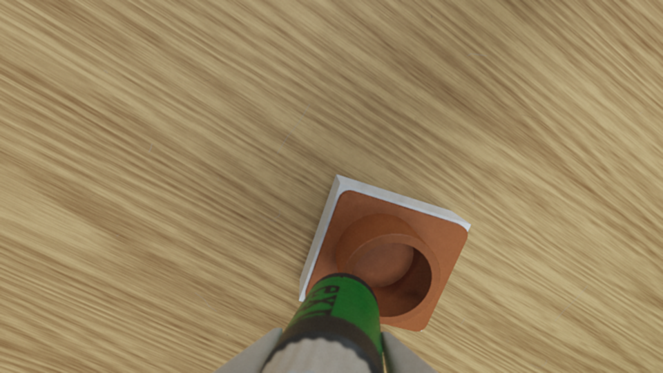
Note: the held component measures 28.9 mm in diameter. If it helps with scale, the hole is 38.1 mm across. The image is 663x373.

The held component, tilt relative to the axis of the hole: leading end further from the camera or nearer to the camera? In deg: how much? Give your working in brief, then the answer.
Leading end at (342, 307)
30 mm back along its center line: (333, 343)
If it were straight, that would be at (353, 370)
The difference has a component of 26.5 px nearer to the camera
At about 2.74 px/mm, that's 26.5 / 2.74 = 9.7 mm
Its tail end leans asin(9.7 / 30) = 19° that way, so its leading end points further from the camera
Answer: 19° further
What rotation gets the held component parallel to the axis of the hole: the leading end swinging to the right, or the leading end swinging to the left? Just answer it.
left
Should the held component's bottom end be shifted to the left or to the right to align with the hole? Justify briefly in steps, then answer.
Leading end at (342, 307), hole at (391, 281)
Gap along the axis ≈ 16.3 mm
Pushed straight in, it lands at (338, 285)
Its miss has a component of 51.8 px to the left
Scale that way ≈ 2.2 px/mm
Offset = 51.8 / 2.2 = 23.5 mm
Answer: right
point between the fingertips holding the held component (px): (331, 334)
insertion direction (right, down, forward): [-0.08, -0.24, 0.97]
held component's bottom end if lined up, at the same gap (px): (402, 303)
